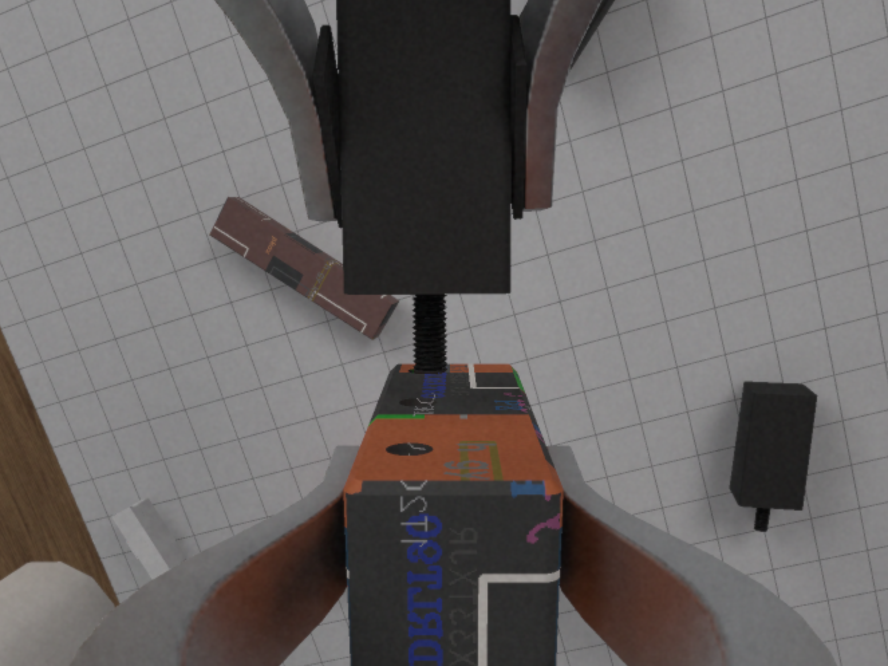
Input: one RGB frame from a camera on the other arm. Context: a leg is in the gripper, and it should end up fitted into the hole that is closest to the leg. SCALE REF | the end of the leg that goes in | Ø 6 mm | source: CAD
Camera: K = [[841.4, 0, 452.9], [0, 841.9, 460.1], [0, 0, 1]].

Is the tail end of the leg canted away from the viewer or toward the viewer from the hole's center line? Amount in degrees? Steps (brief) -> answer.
If it were straight, the leg would be seen about 79° from end-on
It's seen about 79° from end-on
Its tail end leans 79 - 79 = 0°
=> 0 deg
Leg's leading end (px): (430, 370)
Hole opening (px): (417, 402)
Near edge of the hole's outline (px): (417, 406)
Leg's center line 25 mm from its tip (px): (428, 219)
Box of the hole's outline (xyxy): [398, 398, 437, 406]
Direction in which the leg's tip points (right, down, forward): [0.00, 0.96, 0.29]
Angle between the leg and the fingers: 34 deg
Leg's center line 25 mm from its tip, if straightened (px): (429, 219)
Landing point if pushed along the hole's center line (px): (430, 405)
